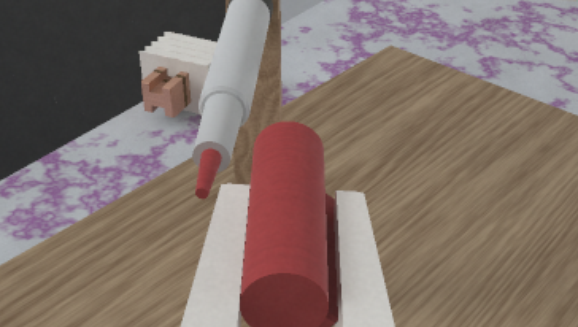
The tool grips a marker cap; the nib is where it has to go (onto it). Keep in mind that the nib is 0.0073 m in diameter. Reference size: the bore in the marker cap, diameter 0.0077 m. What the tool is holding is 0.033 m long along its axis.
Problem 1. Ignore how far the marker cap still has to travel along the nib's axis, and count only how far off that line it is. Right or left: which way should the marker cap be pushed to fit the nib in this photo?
It should be pushed to the left.

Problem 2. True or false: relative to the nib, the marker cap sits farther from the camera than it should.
False

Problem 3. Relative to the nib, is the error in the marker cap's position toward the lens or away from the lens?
Toward the lens

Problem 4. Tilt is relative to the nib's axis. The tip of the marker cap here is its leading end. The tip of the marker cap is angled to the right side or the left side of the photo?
It is angled to the left side.

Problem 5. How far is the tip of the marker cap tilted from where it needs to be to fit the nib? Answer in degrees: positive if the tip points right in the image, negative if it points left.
-3°
